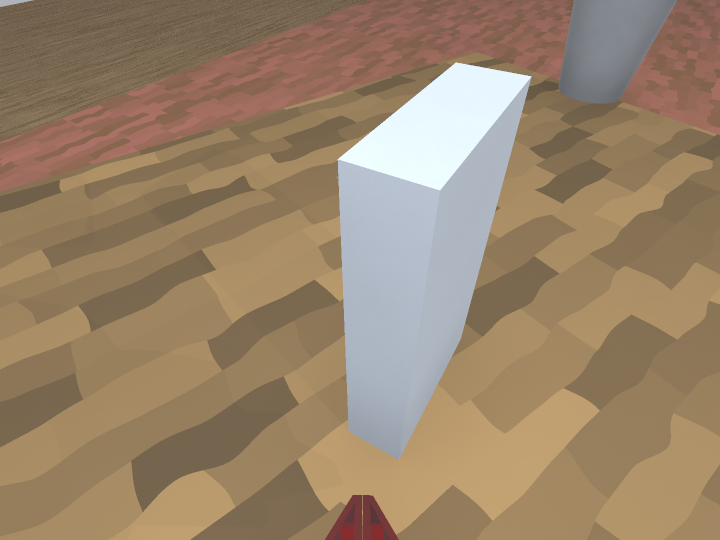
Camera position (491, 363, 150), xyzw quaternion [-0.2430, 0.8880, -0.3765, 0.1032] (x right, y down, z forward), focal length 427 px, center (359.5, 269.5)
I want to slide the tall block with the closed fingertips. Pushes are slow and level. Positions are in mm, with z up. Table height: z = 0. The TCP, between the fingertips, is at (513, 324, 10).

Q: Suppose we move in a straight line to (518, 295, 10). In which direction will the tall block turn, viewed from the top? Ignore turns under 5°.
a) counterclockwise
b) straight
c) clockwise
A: b
